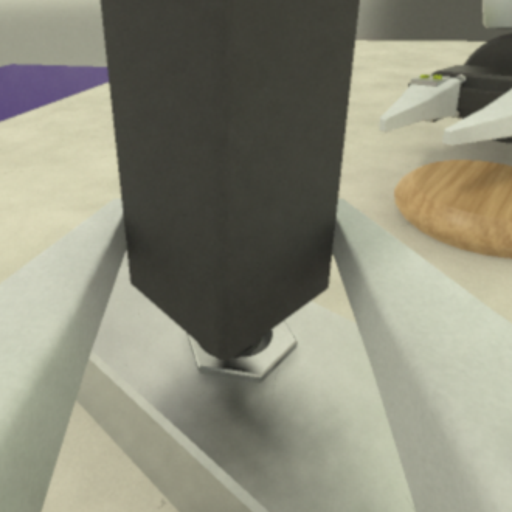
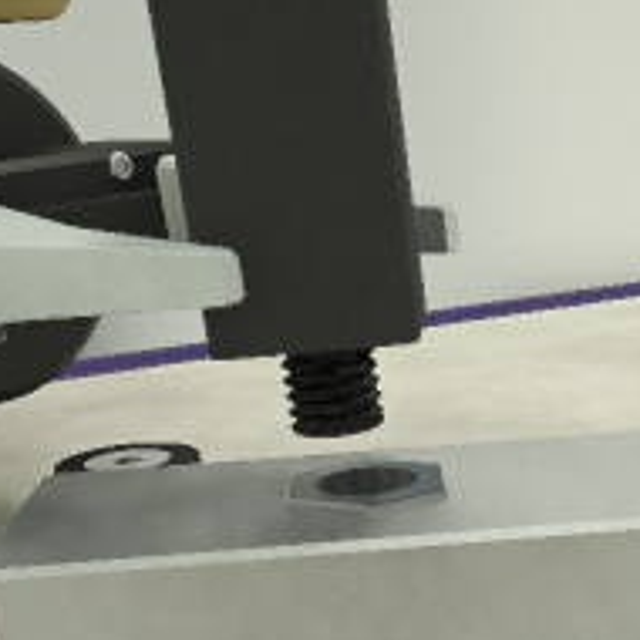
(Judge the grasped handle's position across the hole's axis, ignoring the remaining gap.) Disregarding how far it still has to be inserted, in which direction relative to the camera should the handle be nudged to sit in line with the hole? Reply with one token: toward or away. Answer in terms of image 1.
away
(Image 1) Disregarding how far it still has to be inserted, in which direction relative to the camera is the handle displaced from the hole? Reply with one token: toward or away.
toward
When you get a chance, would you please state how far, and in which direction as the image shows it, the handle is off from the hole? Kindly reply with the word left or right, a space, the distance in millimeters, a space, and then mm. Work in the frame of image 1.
left 2.8 mm
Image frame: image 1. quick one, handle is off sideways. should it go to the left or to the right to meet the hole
to the right
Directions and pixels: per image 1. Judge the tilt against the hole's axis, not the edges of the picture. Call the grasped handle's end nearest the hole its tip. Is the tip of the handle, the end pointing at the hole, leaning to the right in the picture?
No
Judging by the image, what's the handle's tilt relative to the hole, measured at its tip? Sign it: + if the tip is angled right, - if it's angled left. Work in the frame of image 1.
-2°
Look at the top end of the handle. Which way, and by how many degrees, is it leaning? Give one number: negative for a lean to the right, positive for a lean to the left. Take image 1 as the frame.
-2°
